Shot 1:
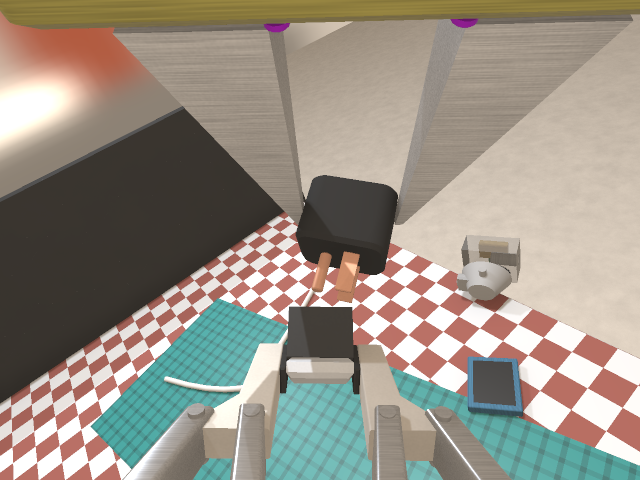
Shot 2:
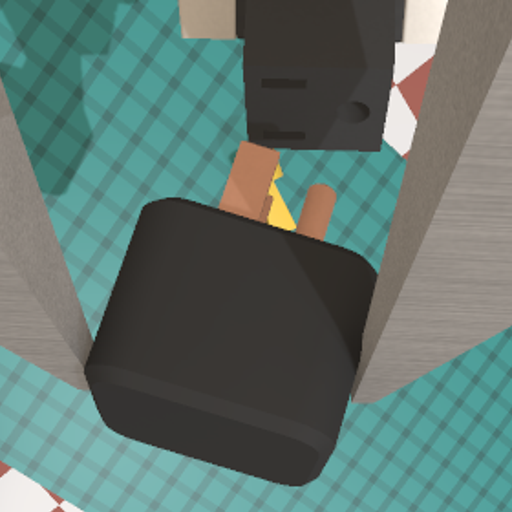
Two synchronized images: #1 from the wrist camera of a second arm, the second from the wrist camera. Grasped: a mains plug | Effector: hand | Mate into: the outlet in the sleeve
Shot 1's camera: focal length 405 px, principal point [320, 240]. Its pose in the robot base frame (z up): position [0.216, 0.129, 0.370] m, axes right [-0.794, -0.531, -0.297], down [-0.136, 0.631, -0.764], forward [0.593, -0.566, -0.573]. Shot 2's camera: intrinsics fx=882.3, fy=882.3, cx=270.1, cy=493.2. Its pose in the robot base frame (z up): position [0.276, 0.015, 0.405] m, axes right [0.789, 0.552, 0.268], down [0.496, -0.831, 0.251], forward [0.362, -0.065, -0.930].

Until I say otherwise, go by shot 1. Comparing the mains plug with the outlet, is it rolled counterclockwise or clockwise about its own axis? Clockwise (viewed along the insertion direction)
clockwise
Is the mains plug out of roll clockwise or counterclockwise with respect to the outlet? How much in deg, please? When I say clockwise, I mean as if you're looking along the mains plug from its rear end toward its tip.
6 degrees clockwise
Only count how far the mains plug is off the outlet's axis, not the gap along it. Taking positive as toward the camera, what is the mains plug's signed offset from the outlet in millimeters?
-5 mm
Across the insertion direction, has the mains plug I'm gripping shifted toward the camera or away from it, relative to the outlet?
It has shifted away from the camera.
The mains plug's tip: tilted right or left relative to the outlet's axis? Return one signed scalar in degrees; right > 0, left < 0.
-14
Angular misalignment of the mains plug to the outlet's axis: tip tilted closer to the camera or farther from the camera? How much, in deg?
1 degree farther
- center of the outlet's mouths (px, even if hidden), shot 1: [320, 314]
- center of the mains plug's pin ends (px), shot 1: [330, 293]
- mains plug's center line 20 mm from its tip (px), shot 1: [342, 249]
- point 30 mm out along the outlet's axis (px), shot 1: [321, 241]
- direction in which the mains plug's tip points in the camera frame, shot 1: [-0.25, 0.88, -0.40]
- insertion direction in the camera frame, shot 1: [-0.01, 0.90, -0.43]
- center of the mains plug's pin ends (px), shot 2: [288, 179]
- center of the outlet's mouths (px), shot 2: [316, 111]
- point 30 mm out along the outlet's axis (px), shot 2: [309, 284]
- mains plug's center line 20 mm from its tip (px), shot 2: [253, 288]
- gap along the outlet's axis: 9 mm
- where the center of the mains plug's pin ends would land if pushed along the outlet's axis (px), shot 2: [290, 128]
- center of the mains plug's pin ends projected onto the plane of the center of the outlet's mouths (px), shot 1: [330, 317]
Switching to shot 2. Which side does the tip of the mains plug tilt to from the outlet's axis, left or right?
right
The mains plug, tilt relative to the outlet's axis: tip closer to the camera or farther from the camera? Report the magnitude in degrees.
1 degree farther
